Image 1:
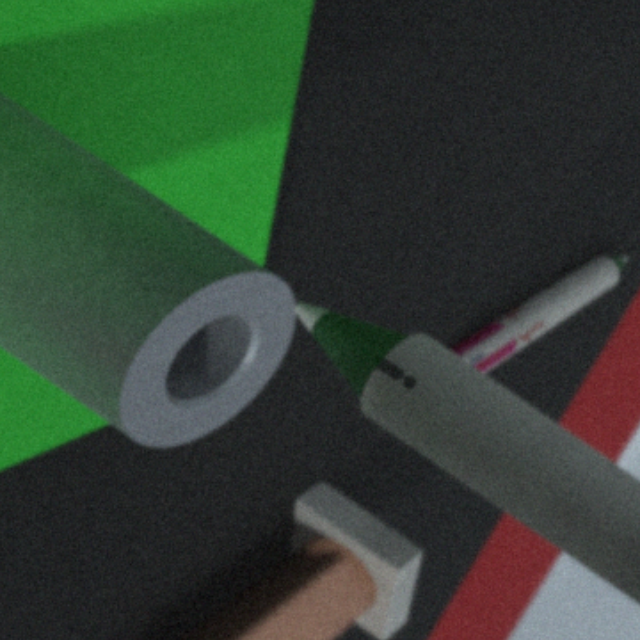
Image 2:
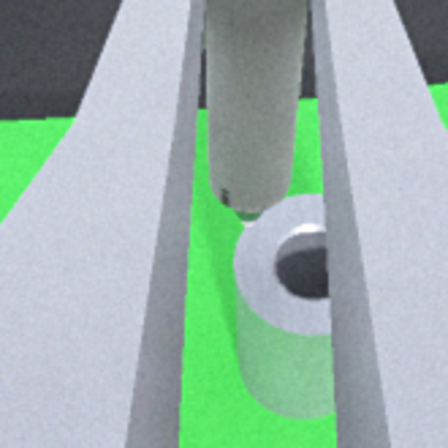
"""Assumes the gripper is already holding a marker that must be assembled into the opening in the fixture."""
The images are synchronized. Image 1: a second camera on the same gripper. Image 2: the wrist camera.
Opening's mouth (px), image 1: x=214, y=360
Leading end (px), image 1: x=298, y=307
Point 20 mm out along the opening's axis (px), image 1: x=325, y=435
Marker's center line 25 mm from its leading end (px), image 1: x=438, y=403
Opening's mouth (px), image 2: x=313, y=262
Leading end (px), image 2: x=248, y=223
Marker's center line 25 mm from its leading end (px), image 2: x=250, y=155
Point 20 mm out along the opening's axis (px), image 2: x=318, y=214
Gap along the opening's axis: 6.4 mm
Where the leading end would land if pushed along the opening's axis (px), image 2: x=248, y=238
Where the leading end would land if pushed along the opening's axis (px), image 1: x=262, y=283
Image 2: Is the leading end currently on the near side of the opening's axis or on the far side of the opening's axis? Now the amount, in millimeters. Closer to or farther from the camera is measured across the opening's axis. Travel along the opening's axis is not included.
4.6 mm to the far side
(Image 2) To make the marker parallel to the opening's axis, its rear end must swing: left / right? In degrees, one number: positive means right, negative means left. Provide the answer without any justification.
-1
